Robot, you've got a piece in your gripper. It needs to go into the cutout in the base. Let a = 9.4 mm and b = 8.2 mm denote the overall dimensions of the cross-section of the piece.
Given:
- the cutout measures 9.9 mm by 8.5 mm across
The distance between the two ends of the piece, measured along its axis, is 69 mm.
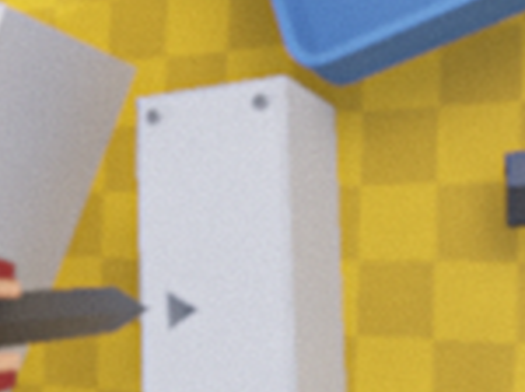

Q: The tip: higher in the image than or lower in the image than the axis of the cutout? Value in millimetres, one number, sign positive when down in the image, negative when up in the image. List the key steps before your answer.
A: Tip at (126, 309), cutout at (176, 310)
Gap along the axis ≈ 33.8 mm
Pushed straight in, it lands at (199, 309)
Its miss has a component of 1.2 px up in the image
Scale that way ≈ 4.28 px/mm
Offset = 1.2 / 4.28 = 0.3 mm
=> -0.3
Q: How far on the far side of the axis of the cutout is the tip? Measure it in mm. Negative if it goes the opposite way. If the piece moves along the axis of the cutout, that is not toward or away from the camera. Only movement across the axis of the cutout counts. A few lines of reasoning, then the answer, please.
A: Tip at (126, 309), cutout at (176, 310)
Gap along the axis ≈ 33.8 mm
Pushed straight in, it lands at (199, 309)
Its miss has a component of 22.4 px toward the camera
Scale that way ≈ 3.85 px/mm
Offset = 22.4 / 3.85 = 5.8 mm
=> -5.8
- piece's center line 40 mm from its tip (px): (11, 320)
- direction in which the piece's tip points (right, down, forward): [0.42, -0.01, 0.91]
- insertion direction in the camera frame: [0.45, 0.04, 0.89]
